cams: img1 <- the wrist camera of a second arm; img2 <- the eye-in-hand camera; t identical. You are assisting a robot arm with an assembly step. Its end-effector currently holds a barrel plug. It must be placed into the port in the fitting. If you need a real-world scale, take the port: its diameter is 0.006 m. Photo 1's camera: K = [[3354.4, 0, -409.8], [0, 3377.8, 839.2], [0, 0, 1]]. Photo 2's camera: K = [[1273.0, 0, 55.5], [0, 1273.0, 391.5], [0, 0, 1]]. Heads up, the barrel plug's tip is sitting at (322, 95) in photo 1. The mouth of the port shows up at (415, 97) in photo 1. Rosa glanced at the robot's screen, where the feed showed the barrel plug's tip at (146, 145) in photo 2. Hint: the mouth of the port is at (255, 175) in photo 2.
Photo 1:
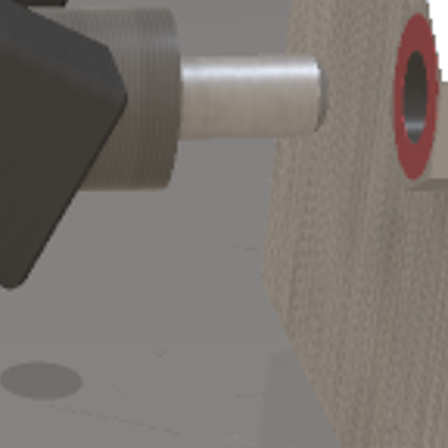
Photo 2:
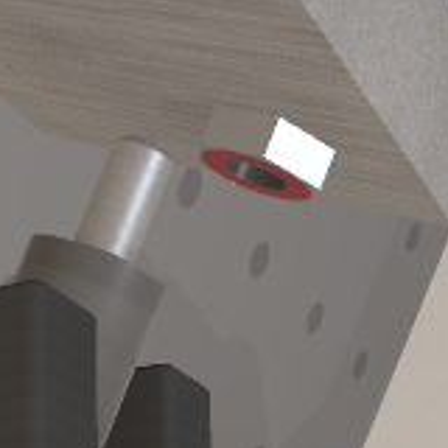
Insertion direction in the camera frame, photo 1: [1.00, -0.03, 0.03]
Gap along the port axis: 3.1 mm
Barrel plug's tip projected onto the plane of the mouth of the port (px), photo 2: (160, 112)
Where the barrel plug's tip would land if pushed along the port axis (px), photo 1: (366, 94)
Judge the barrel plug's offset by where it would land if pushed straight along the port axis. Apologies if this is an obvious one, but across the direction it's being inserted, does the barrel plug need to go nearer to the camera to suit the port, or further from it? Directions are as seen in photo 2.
further
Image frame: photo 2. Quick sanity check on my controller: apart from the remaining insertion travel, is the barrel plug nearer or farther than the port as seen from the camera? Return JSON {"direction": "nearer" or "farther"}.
{"direction": "nearer"}
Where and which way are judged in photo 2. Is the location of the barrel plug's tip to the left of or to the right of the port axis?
Left
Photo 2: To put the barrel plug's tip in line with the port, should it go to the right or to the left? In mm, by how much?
Right, 9.8 mm
